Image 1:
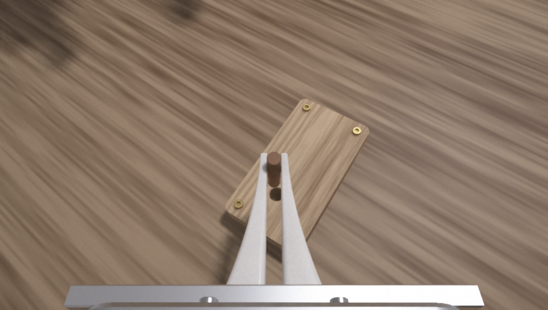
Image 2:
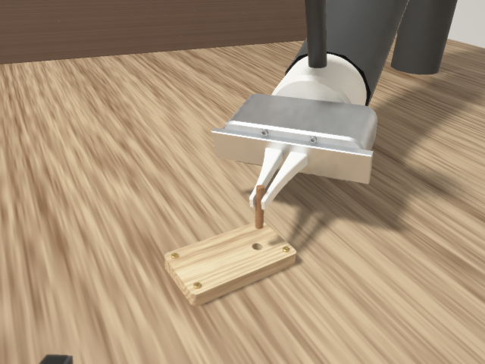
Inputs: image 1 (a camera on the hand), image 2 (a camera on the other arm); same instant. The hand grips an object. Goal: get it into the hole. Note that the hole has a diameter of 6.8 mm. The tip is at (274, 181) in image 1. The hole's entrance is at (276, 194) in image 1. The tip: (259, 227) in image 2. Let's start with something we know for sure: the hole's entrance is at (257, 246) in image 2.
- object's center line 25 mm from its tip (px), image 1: (274, 160)
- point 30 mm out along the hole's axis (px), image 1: (271, 166)
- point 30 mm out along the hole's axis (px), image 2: (260, 206)
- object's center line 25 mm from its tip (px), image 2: (260, 190)
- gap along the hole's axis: 15 mm
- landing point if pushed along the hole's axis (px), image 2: (257, 246)
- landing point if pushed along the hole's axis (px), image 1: (276, 194)
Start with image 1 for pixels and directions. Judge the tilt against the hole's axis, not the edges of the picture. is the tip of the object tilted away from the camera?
yes
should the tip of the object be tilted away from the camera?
no
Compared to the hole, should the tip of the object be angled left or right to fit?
Right.
